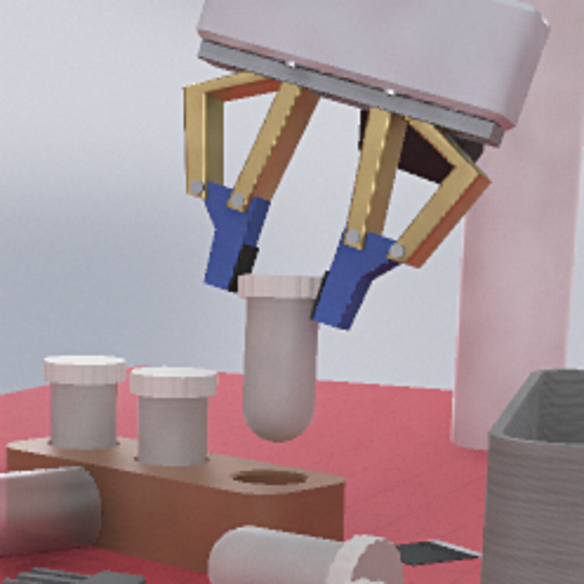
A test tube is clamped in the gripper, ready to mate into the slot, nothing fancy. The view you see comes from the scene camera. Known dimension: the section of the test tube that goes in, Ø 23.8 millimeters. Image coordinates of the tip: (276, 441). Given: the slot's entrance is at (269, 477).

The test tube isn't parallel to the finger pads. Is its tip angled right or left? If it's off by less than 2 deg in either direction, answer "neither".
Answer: Right

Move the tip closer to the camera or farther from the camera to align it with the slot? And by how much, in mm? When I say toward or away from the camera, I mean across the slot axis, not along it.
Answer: Can't tell exactly from this view: probably between 16.0 mm closer and 2.0 mm farther. I'd look again from closer, or from another side.
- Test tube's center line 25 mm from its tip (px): (280, 365)
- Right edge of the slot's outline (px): (307, 478)
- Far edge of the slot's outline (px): (269, 470)
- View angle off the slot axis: 80 deg
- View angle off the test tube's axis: 86 deg
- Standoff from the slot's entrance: 10.3 mm
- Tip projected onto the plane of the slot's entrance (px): (275, 472)
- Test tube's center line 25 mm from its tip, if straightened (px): (279, 366)
